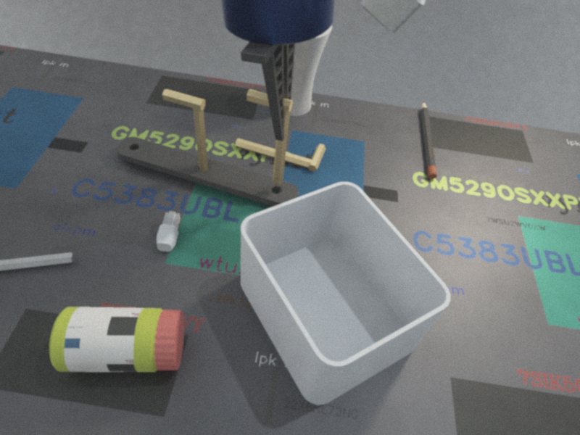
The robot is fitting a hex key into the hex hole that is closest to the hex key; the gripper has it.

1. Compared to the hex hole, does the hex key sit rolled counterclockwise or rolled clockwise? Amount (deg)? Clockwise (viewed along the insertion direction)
Unclear from this view: probably between 13° clockwise and 19° counterclockwise. I'd look again from closer, or from another side.
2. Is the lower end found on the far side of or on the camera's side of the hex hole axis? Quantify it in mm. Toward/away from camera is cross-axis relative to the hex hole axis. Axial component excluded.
0.0 mm
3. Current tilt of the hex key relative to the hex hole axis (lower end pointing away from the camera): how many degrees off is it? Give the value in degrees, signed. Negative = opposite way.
0
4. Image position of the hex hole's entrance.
(276, 189)
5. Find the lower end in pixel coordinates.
(277, 181)
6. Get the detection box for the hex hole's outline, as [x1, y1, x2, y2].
[271, 185, 281, 193]
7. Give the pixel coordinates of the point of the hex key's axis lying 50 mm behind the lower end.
(281, 138)
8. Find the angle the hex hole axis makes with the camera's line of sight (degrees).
43°
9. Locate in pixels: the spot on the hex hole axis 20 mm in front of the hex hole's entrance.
(277, 173)
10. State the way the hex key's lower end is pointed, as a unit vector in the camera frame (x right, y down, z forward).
[-0.09, 0.63, 0.77]
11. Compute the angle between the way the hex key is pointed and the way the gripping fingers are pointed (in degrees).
6°
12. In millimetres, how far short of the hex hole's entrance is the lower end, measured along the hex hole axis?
10.3 mm
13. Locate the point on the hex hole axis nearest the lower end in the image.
(277, 181)
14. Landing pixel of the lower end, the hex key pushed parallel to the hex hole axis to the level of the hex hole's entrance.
(276, 189)
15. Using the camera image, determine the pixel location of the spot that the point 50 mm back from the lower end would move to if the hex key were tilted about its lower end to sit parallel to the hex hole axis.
(281, 138)
